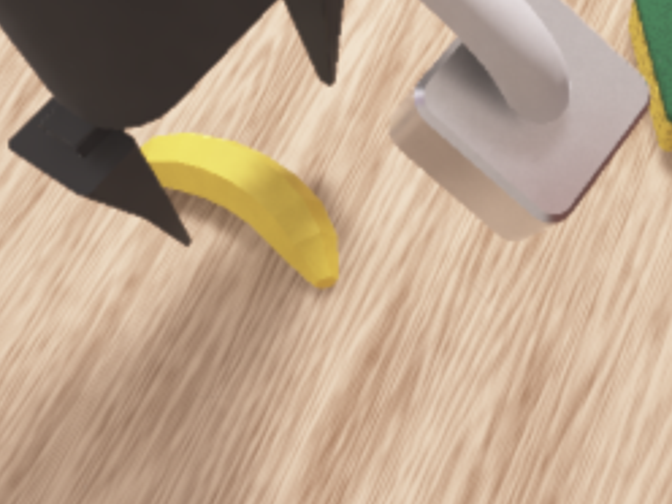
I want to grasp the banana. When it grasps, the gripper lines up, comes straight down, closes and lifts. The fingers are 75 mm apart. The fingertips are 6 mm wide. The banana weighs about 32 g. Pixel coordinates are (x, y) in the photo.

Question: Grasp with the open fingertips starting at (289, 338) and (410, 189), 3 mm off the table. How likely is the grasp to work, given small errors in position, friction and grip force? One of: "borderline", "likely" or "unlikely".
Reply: borderline
